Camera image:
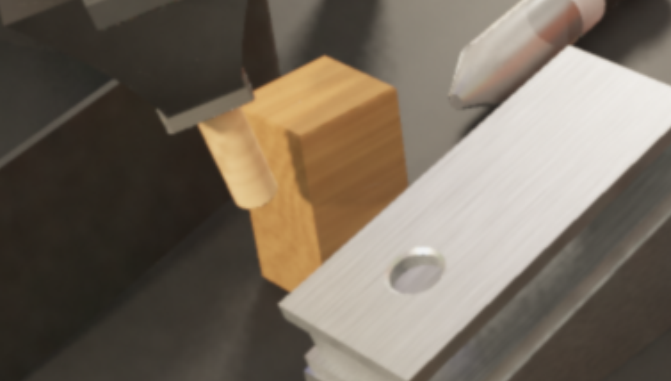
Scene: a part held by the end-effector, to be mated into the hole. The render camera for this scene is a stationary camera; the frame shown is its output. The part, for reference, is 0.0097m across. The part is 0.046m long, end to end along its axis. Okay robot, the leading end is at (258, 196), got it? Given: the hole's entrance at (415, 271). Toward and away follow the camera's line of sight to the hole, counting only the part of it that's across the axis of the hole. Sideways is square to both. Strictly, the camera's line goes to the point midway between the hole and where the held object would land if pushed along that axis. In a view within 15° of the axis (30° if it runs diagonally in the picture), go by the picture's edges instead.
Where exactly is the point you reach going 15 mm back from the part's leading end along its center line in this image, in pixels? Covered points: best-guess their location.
(234, 146)
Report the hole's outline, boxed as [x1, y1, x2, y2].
[387, 250, 442, 292]
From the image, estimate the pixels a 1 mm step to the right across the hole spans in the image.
4.8
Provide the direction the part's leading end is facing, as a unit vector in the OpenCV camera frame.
[0.18, 0.71, 0.68]
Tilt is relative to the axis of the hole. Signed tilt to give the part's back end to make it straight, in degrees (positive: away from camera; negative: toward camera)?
-3°
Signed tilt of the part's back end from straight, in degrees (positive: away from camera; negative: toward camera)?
+3°
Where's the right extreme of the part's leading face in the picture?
(274, 190)
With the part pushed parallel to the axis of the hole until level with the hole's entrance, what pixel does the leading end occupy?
(265, 211)
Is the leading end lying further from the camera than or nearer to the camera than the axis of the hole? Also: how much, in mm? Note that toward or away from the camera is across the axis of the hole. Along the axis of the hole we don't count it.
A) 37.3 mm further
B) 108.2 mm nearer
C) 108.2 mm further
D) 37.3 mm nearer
A
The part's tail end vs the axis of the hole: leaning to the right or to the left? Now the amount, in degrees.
0 degrees
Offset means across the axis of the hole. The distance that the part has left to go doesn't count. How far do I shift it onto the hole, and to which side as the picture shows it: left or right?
24.3 mm to the right
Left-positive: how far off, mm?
24.3 mm
